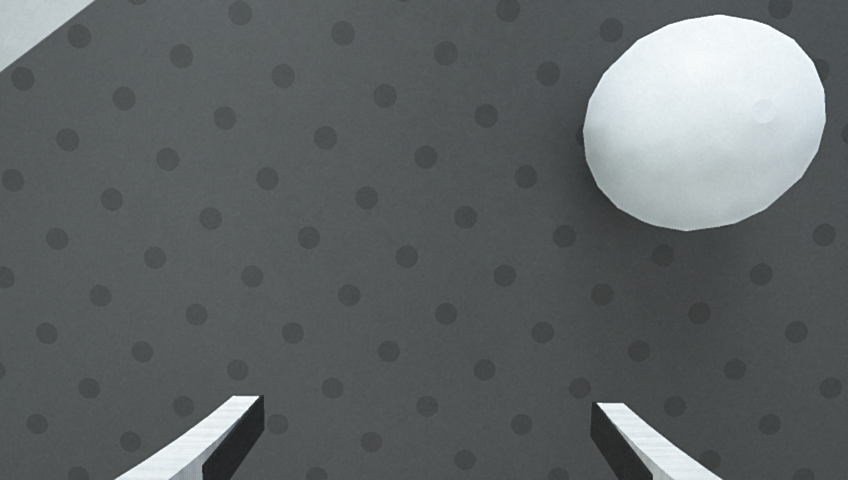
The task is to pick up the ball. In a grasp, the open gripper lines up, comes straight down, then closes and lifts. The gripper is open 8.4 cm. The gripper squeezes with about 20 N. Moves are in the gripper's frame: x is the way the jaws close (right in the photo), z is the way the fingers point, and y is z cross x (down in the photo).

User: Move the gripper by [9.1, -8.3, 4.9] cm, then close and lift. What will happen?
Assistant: It's held firmly, and lifts cleanly.
